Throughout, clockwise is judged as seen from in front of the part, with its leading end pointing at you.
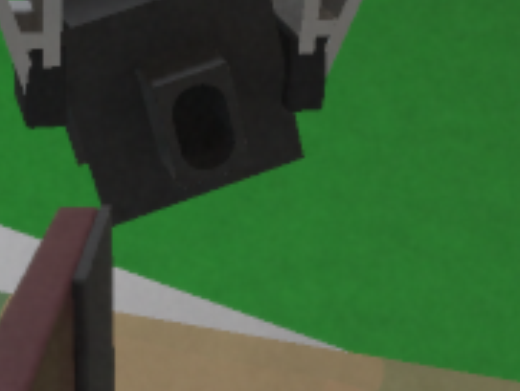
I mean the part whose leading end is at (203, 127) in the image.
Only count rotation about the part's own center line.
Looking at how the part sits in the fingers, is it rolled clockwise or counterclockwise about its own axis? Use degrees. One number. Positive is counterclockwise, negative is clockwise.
15.9
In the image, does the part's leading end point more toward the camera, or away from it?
toward
